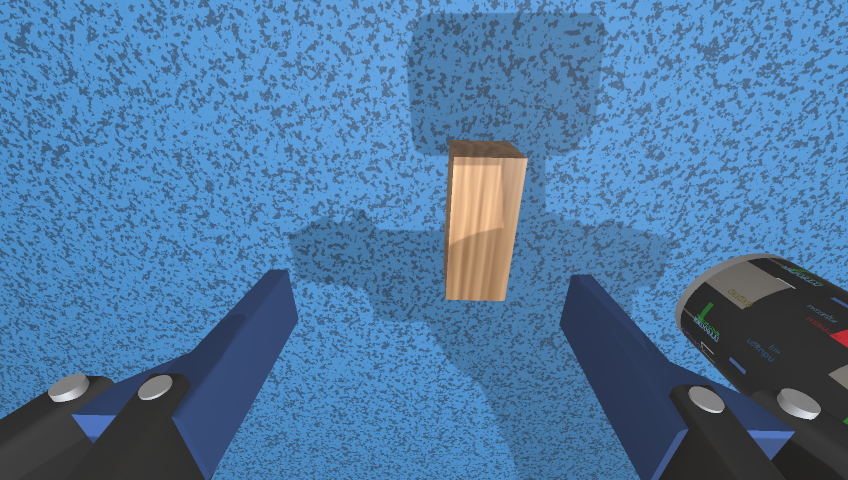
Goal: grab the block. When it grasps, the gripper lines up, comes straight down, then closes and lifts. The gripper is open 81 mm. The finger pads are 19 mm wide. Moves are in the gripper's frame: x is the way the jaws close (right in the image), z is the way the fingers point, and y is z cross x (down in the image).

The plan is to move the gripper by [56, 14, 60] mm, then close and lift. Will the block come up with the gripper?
No

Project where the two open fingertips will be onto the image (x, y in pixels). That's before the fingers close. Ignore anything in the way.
[462, 246] and [632, 249]

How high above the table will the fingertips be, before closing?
20 mm

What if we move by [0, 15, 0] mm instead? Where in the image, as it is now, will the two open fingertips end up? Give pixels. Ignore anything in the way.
[301, 333] and [555, 338]

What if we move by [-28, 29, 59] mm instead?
[293, 270] and [454, 272]
